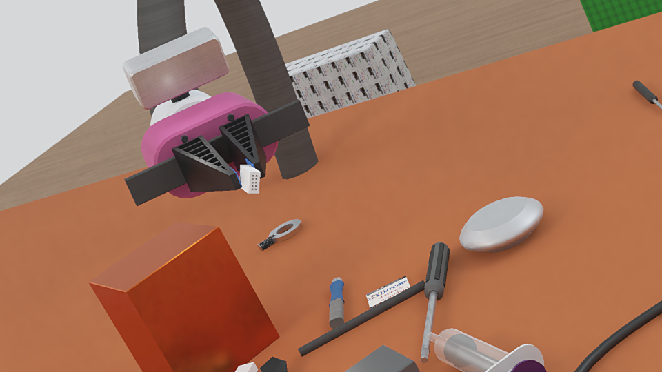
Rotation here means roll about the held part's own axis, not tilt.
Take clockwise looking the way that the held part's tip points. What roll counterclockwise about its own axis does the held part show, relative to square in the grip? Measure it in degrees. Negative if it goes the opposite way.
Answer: 27
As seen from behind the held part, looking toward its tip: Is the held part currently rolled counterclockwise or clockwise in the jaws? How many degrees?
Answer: Counterclockwise, 27 degrees
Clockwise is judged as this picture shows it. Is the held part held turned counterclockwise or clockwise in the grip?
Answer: Clockwise
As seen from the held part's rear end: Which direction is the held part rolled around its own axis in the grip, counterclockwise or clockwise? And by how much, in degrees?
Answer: Counterclockwise, 27 degrees
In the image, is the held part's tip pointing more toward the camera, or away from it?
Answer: Toward
